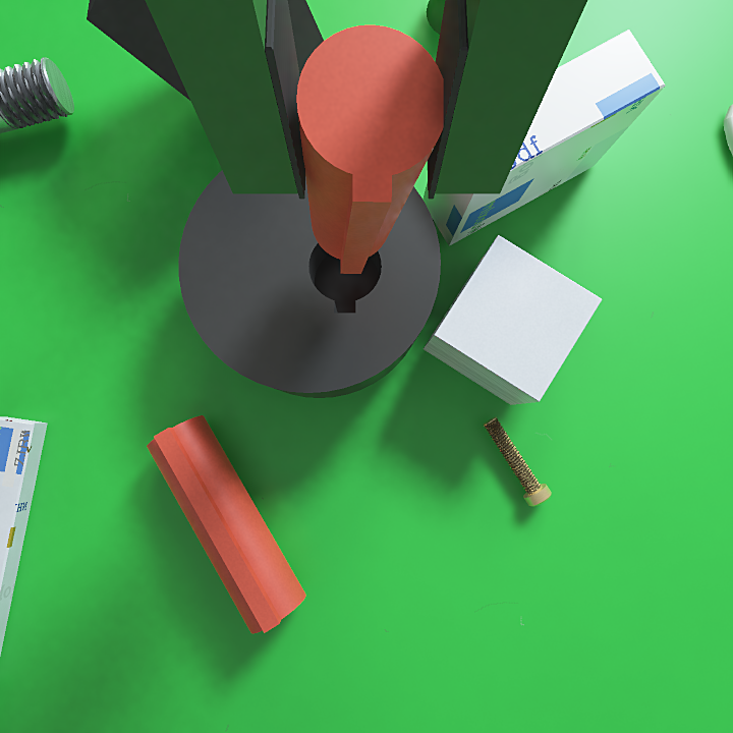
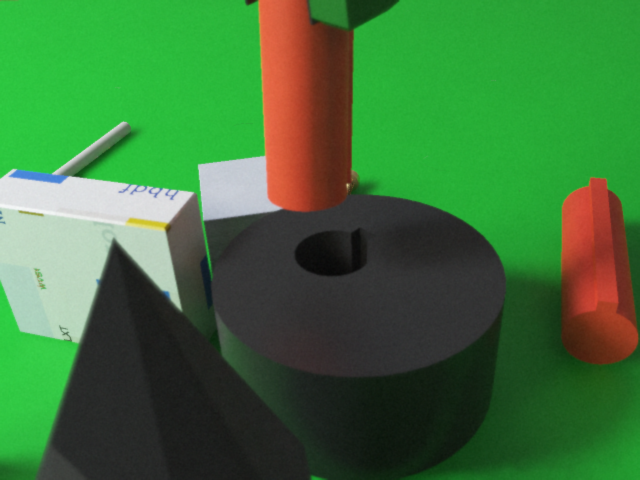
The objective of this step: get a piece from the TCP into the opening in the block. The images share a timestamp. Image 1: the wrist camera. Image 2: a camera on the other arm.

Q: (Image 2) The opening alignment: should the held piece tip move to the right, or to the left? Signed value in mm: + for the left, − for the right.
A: -6.3

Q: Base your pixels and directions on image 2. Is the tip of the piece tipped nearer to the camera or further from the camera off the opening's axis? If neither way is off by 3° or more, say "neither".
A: Nearer

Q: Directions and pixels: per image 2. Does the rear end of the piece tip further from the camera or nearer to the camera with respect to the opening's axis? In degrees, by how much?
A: 8° further

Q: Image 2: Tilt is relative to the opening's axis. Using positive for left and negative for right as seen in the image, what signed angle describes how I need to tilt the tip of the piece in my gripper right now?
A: -2°

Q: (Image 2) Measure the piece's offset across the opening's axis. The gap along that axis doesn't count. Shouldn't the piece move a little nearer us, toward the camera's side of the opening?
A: No

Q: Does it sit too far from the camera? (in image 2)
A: No.

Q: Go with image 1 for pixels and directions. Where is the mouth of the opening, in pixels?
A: (345, 266)

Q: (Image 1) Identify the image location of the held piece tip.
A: (351, 221)

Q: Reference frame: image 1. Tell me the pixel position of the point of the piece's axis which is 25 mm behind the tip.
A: (355, 195)

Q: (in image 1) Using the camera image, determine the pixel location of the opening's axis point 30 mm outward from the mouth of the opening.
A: (340, 233)

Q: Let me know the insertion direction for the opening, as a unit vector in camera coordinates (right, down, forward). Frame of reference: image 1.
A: [0.00, 0.10, 1.00]

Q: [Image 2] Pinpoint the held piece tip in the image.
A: (307, 194)

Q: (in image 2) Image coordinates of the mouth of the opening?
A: (333, 252)

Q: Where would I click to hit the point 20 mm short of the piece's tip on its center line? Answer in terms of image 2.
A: (306, 122)

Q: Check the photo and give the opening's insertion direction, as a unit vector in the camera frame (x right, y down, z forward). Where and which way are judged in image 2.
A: [0.04, 0.82, 0.57]

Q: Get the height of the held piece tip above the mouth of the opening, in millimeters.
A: 21.6

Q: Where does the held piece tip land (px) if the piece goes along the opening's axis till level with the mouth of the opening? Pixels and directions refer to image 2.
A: (311, 258)

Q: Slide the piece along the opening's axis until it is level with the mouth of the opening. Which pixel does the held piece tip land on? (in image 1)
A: (352, 246)

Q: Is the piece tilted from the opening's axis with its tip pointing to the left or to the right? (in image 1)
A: Left

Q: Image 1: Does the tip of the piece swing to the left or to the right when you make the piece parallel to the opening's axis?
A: Right
